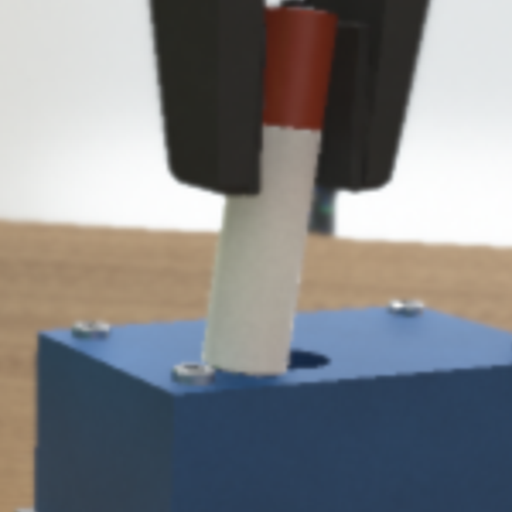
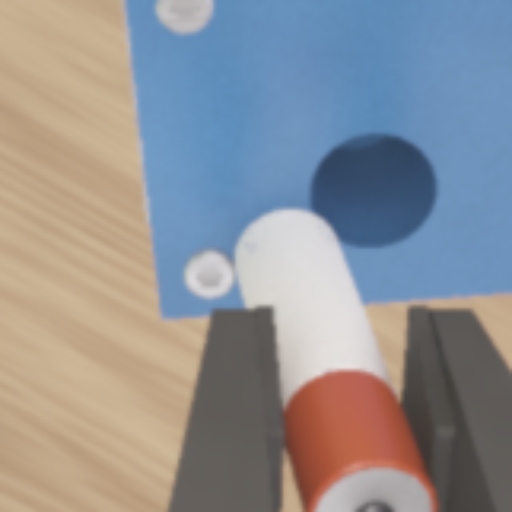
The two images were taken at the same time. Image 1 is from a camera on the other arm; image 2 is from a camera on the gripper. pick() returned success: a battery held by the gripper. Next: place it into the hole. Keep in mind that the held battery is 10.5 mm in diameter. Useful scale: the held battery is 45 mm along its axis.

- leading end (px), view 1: (243, 368)
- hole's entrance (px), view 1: (280, 358)
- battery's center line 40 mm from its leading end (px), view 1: (289, 41)
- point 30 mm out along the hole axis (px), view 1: (291, 124)
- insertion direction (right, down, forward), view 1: [-0.01, 0.98, 0.18]
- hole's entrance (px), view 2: (373, 192)
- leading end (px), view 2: (285, 254)
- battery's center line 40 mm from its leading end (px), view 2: (363, 487)
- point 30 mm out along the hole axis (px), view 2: (405, 350)
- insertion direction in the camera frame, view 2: [0.00, -0.53, 0.85]
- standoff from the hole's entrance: 0.7 mm
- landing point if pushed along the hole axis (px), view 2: (285, 251)
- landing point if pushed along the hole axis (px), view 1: (243, 373)

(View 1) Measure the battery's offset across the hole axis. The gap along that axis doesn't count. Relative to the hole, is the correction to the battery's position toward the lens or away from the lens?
Away from the lens

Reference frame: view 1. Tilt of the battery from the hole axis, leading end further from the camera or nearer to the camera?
nearer

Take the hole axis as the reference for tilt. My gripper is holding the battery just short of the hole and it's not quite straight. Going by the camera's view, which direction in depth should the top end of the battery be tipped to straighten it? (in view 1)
Toward the camera

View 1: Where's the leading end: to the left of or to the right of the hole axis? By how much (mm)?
left, 4.6 mm

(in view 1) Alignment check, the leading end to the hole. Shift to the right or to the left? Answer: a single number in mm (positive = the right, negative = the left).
+4.6

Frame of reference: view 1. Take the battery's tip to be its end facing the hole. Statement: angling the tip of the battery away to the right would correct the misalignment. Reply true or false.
true

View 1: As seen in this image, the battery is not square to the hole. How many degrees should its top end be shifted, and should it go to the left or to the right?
5.6 degrees, to the left

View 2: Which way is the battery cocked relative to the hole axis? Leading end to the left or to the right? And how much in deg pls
left, 6.1°

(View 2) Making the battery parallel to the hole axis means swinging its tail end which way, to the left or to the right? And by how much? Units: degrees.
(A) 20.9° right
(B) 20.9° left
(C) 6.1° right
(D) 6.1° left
D
